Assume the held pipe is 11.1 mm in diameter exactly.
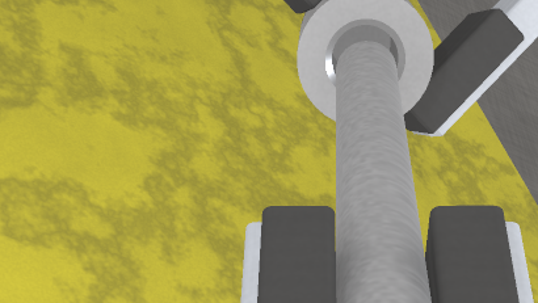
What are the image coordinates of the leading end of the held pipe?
(366, 70)
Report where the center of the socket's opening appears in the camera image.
(365, 59)
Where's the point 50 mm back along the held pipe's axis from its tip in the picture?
(374, 189)
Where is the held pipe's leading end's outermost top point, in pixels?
(367, 40)
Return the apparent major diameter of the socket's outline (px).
68 px
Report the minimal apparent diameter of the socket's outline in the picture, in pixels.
66 px
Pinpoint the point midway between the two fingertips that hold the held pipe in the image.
(379, 256)
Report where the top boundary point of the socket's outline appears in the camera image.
(366, 25)
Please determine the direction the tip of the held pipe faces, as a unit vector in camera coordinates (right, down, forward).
[0.04, -0.52, 0.85]
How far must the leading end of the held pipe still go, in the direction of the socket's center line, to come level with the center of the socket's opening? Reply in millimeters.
Hard to tell when looking along the axis: about 0 to 15 mm. A look from the side would help.
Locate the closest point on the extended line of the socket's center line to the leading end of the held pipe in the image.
(365, 61)
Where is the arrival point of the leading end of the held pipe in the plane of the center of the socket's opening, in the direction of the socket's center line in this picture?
(365, 68)
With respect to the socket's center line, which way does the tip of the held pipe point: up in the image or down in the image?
up
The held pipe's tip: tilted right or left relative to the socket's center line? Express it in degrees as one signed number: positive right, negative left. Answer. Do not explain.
1
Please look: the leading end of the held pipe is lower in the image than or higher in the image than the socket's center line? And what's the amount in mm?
lower, 1.6 mm
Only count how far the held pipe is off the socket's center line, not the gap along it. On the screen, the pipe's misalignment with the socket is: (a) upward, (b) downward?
(b) downward
